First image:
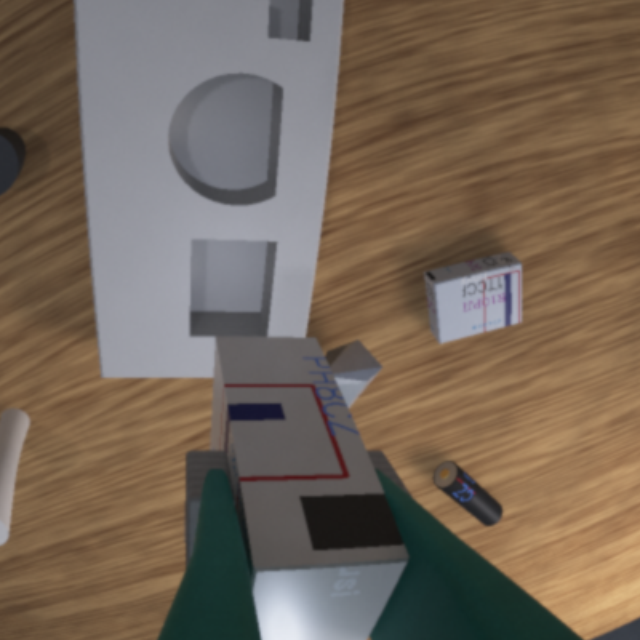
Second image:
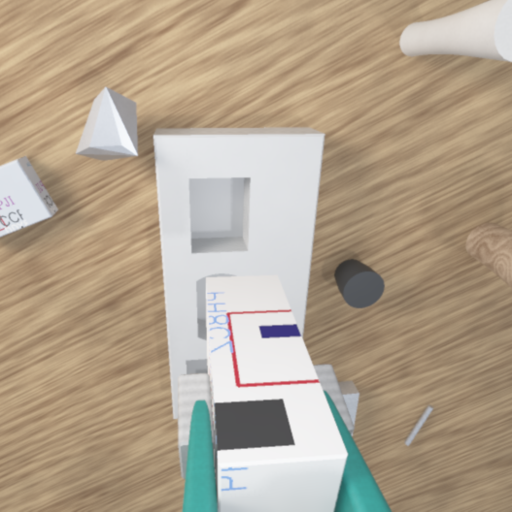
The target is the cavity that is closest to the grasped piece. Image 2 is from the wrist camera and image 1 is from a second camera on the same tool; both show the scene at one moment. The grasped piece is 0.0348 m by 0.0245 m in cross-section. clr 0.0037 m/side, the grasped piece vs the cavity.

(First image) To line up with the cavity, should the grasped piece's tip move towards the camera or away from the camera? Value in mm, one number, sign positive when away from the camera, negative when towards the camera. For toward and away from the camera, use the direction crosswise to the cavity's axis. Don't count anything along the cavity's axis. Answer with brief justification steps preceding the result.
The first image: leading end at (259, 395), cavity at (231, 290)
The second image: leading end at (240, 317), cavity at (219, 216)
Let g be the gap along the axis, d the offset away from the first image's camera, and s the offset to the right in the first image
s ≈ 2.4 mm
In the first image it looks 27.5 mm out along the axis: 0.46 g + 0.89 d - 0.01 s = 27.5
In the second image it looks 36.7 mm out along the axis: 0.35 g - 0.94 d - 0.01 s = 36.7
Solving: g = 78.7 mm, d = -9.8 mm
Answer: 9.8
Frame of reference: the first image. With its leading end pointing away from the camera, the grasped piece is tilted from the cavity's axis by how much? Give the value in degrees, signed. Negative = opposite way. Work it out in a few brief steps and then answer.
Leading end at (259, 395)
50 mm back along its center line: (296, 548)
If it were straight, that would be at (288, 555)
The difference has a component of 4.9 px towards the camera
At about 2.99 px/mm, that's 4.9 / 2.99 = 1.6 mm
Its tail end leans asin(1.6 / 50) = 2° that way, so its leading end points away from the camera
Answer: 2
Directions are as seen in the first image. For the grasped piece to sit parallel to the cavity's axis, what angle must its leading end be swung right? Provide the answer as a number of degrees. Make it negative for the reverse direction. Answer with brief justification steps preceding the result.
Leading end at (259, 395)
50 mm back along its center line: (296, 548)
If it were straight, that would be at (288, 555)
The difference has a component of 9.1 px right
At about 5.2 px/mm, that's 9.1 / 5.2 = 1.7 mm
Its tail end leans asin(1.7 / 50) = 2° that way, so its leading end points left
Answer: 2
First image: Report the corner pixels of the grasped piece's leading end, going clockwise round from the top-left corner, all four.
(217, 337), (313, 338), (295, 444), (211, 446)
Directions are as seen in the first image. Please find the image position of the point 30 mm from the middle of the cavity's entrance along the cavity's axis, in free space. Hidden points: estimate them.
(239, 329)
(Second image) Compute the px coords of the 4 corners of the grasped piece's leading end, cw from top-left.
(207, 277), (275, 275), (269, 351), (208, 354)
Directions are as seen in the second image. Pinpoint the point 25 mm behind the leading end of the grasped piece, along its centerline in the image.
(249, 367)
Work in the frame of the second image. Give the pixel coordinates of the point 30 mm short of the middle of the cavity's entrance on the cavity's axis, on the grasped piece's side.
(225, 238)
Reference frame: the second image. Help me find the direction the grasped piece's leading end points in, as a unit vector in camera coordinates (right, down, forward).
[-0.09, -0.45, 0.89]
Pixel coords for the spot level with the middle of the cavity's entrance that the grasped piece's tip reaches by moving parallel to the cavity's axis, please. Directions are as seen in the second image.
(219, 233)
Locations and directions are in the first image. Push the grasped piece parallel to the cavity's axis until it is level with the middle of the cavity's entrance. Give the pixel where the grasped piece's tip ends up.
(233, 267)
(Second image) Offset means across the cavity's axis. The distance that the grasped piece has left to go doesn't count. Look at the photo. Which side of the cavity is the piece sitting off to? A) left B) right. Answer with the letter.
A
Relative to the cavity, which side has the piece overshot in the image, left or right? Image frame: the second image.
Left
